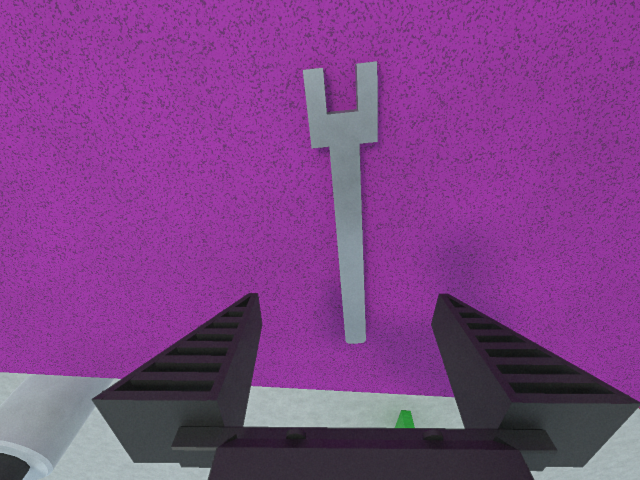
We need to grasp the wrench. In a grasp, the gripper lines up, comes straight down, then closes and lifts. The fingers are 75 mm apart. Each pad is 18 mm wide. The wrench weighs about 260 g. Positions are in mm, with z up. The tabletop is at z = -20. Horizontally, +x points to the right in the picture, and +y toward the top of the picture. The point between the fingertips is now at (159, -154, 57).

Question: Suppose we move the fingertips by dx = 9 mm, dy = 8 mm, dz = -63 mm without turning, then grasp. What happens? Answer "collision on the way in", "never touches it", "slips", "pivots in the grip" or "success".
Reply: never touches it
